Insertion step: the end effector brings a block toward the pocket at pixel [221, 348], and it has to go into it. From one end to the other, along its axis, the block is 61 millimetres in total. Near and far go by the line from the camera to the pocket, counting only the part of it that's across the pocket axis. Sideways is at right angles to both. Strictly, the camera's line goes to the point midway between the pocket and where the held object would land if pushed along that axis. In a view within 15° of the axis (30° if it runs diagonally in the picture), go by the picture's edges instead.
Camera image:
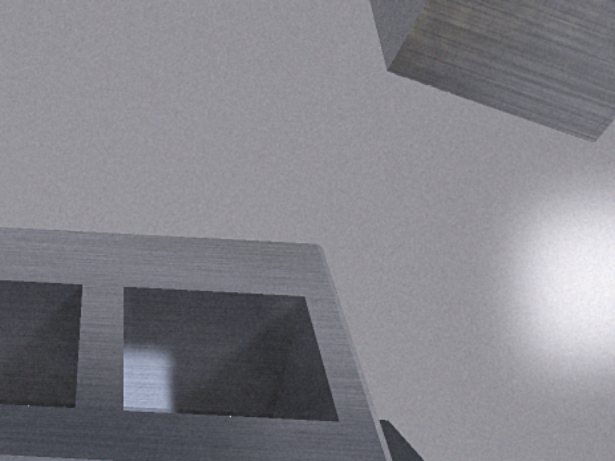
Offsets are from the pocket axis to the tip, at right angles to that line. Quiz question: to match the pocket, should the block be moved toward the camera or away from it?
Toward it
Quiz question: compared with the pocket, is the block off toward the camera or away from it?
Away from it
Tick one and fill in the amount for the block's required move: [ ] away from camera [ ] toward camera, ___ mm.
Toward camera, 23.8 mm
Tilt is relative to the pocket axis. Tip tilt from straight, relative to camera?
2° away from the camera.
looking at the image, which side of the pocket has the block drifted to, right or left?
right
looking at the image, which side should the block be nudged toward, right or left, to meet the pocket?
left
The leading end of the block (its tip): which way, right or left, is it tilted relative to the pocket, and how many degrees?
Left, 15°
